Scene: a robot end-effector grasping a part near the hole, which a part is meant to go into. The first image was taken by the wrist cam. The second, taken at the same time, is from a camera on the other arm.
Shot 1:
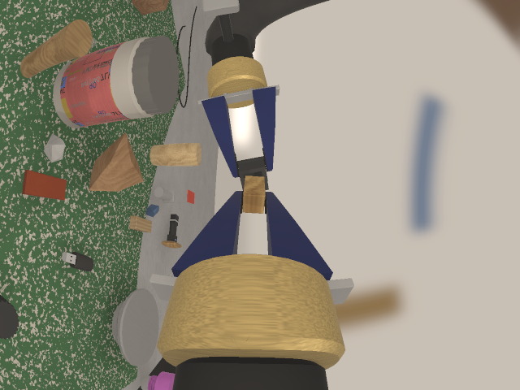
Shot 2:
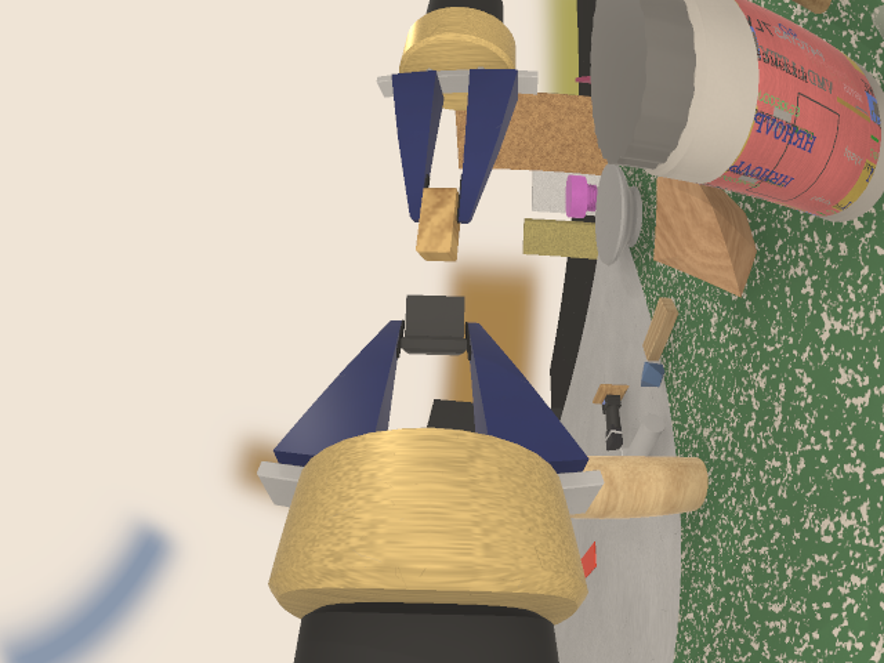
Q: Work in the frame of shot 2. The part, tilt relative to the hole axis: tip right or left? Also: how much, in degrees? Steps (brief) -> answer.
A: Tip at (436, 256)
30 mm back along its center line: (442, 206)
If it were straight, that would be at (438, 207)
The difference has a component of 3.9 px right
At about 1.76 px/mm, that's 3.9 / 1.76 = 2.2 mm
Its back end leans asin(2.2 / 30) = 4° that way, so its tip points left
Answer: 4° left
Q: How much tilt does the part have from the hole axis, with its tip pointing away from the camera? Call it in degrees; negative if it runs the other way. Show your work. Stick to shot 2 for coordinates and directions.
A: Tip at (436, 256)
30 mm back along its center line: (442, 206)
If it were straight, that would be at (438, 207)
The difference has a component of 1.1 px toward the camera
At about 0.76 px/mm, that's 1.1 / 0.76 = 1.4 mm
Its back end leans asin(1.4 / 30) = 3° that way, so its tip points away from the camera
Answer: 3
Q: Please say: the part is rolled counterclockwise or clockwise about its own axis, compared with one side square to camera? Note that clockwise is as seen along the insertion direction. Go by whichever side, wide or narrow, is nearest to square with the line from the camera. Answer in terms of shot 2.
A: Clockwise
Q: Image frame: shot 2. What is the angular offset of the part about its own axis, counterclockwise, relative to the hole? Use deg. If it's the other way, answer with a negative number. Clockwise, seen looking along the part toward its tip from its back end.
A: -14
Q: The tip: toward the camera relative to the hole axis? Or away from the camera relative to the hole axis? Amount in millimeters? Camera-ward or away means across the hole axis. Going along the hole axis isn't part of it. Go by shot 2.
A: 8.9 mm toward
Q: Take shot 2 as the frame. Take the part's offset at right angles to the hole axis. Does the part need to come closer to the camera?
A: No.
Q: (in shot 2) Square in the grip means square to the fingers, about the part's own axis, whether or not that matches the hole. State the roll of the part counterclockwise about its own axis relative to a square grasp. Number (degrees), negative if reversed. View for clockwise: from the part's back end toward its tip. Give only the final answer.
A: -2
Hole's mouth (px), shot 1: (254, 181)
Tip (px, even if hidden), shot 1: (254, 184)
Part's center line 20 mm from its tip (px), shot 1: (253, 194)
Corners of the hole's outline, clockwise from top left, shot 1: (243, 174), (261, 171), (264, 186), (247, 189)
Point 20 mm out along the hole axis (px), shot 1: (255, 190)
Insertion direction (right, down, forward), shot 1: [-0.09, -0.54, 0.84]
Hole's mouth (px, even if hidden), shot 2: (435, 301)
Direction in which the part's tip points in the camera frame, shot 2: [-0.10, 0.99, -0.06]
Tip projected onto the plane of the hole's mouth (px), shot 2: (435, 297)
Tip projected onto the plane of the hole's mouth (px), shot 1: (252, 174)
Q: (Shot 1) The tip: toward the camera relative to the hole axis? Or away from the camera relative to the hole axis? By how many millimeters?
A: 8.9 mm toward
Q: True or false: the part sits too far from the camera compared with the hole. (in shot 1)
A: False
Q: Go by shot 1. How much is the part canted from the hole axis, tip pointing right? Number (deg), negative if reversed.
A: 4
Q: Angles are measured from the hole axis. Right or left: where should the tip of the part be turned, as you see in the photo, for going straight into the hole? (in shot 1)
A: left
